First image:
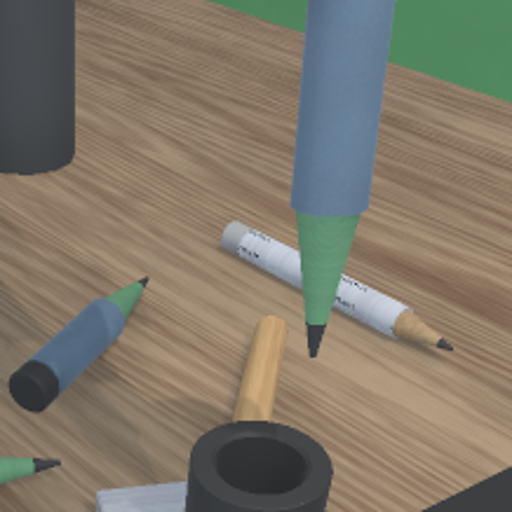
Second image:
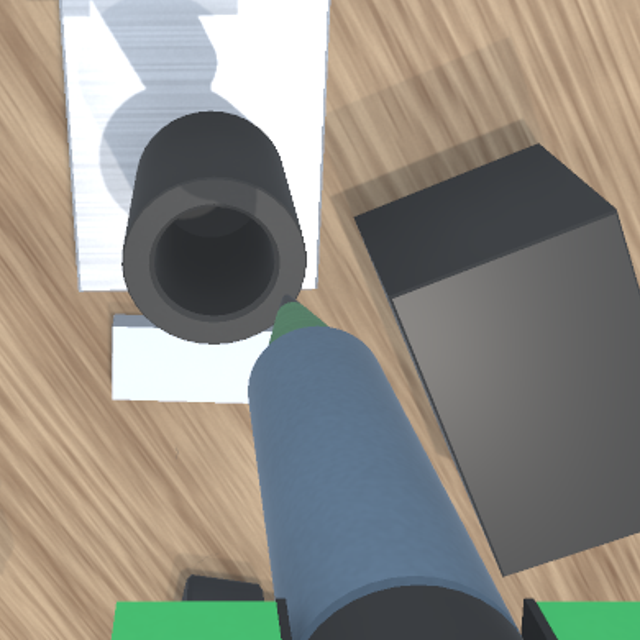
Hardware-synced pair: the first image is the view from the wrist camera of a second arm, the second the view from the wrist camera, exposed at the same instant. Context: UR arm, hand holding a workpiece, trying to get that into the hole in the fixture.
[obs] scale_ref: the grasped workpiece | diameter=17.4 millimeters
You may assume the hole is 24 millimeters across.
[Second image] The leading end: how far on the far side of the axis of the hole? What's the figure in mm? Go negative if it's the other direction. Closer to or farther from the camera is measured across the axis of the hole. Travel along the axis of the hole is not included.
-5
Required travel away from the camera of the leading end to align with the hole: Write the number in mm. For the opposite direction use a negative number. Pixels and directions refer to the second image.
5
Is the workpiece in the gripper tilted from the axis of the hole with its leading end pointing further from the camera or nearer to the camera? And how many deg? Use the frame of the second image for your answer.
Further, 9.6 degrees
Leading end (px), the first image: (312, 356)
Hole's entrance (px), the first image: (261, 462)
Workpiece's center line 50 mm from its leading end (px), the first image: (335, 146)
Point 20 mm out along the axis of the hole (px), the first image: (271, 399)
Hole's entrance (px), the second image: (214, 264)
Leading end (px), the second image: (287, 299)
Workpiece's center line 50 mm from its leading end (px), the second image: (331, 438)
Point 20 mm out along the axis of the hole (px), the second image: (216, 313)
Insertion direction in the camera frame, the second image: [0.00, -0.37, 0.93]
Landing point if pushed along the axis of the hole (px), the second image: (273, 234)
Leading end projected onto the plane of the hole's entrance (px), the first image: (296, 442)
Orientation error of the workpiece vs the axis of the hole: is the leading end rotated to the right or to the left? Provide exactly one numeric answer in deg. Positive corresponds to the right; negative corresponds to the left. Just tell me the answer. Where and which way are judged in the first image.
3.8
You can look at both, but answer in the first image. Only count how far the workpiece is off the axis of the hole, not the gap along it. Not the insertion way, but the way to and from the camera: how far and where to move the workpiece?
10 mm closer to the camera
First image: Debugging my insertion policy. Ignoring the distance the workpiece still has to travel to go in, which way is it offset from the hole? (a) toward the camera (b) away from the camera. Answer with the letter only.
b
